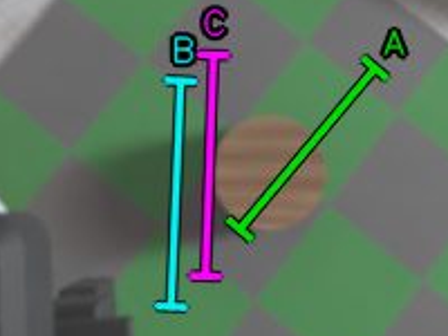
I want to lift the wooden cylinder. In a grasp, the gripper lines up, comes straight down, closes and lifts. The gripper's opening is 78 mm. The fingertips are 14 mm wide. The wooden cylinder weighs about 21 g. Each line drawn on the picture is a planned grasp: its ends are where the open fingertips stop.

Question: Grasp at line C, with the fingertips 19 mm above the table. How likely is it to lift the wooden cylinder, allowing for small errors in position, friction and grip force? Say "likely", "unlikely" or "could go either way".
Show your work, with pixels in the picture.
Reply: Open fingertips: [205, 276] and [213, 55]
Way in: clear.
The fingers overlap it by 10 mm from their tips.
They only catch its edge, so the first finger pushes it aside.
Answer: unlikely
